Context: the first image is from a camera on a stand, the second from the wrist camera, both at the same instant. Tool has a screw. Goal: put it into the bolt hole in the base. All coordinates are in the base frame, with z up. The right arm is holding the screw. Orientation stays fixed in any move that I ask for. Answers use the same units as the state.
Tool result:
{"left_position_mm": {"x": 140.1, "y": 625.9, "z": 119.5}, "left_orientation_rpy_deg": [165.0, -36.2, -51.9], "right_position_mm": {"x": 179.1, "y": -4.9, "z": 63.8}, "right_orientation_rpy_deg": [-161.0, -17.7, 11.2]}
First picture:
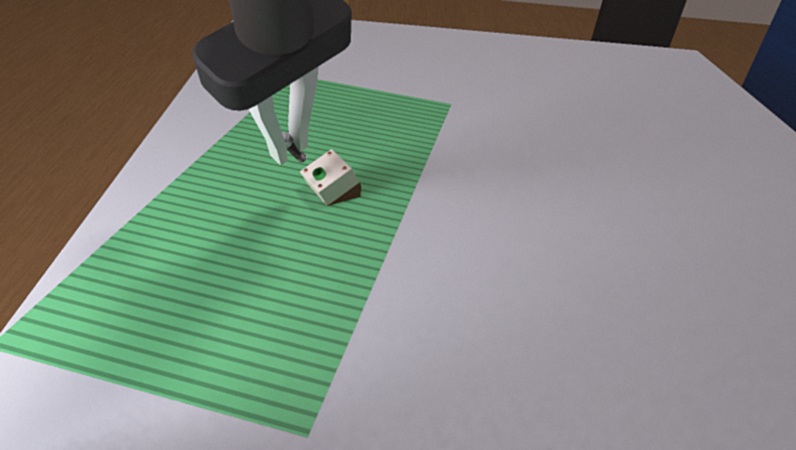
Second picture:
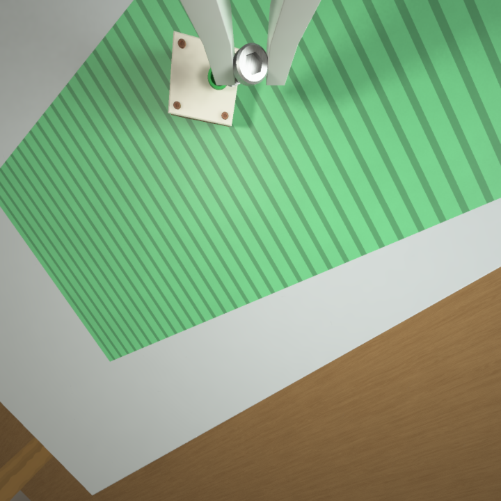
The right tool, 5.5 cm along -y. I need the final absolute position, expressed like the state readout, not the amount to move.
{"x": 179.1, "y": -59.9, "z": 63.8}
